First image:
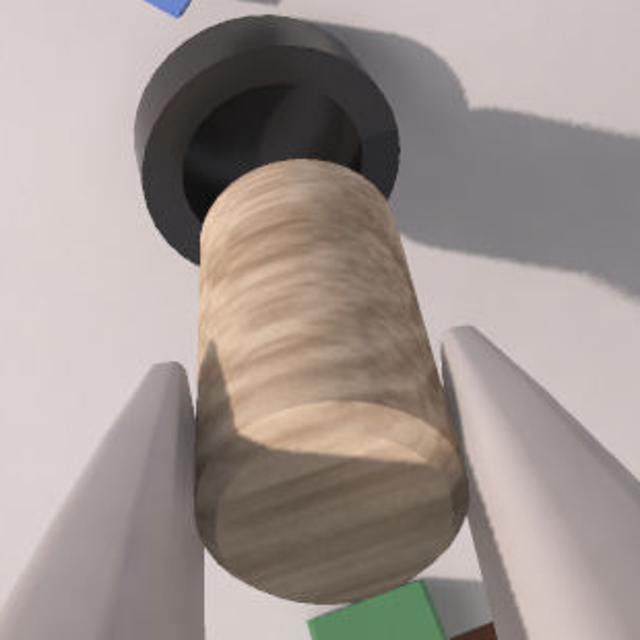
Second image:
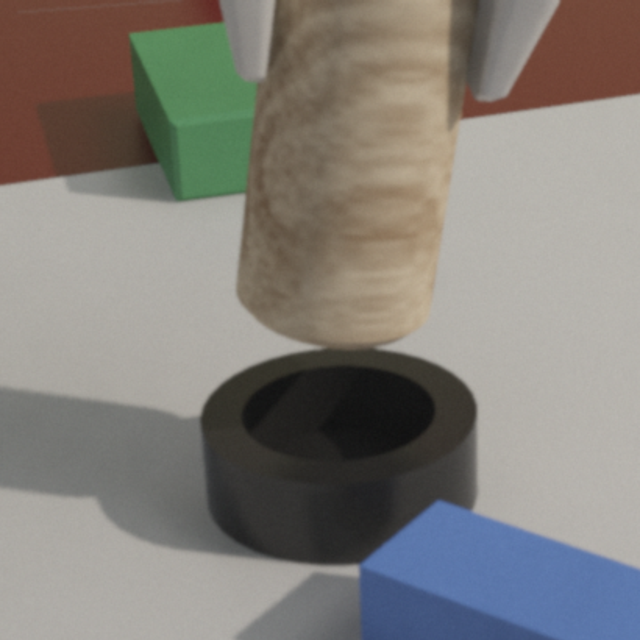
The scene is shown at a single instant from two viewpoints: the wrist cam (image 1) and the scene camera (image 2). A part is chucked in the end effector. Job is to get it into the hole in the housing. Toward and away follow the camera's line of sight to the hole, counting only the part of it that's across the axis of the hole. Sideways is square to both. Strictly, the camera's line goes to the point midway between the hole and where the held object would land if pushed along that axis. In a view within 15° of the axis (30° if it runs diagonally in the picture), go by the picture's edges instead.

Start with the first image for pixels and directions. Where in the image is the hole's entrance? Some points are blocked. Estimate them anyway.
(273, 169)

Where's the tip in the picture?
(298, 237)

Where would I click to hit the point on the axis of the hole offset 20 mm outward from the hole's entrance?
(306, 240)

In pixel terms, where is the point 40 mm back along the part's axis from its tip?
(325, 451)

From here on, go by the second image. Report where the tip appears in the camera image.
(331, 311)

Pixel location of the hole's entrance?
(338, 411)

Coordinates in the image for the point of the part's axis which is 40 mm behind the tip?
(368, 27)

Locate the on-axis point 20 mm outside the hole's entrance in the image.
(332, 280)

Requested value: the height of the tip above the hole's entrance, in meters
0.0135 m

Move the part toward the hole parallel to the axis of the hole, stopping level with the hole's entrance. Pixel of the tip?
(335, 398)

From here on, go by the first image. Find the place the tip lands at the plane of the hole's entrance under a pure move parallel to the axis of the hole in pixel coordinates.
(277, 190)

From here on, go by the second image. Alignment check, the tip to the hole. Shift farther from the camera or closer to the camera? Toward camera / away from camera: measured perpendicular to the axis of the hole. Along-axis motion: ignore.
closer

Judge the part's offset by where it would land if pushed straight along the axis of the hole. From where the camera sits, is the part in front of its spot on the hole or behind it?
behind

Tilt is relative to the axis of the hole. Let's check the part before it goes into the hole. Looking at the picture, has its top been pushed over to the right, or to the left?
Right

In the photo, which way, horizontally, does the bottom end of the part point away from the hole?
Left
